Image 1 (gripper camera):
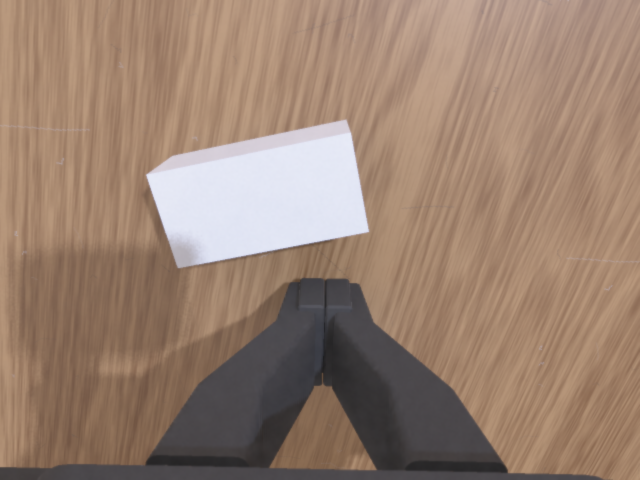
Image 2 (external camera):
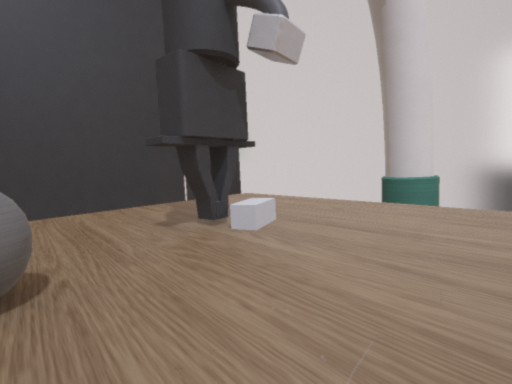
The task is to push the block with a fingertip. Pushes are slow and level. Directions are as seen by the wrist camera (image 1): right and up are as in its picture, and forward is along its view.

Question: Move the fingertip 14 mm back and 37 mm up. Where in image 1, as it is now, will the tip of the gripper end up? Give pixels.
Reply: (323, 175)

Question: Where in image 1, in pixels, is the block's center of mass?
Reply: (264, 191)

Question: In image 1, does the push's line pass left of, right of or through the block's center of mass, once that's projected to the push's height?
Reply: Right of it

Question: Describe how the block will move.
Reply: It slides, and turns counterclockwise by about 45° (seen from above).

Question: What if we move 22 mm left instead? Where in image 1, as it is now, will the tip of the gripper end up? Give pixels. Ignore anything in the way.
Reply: (245, 315)
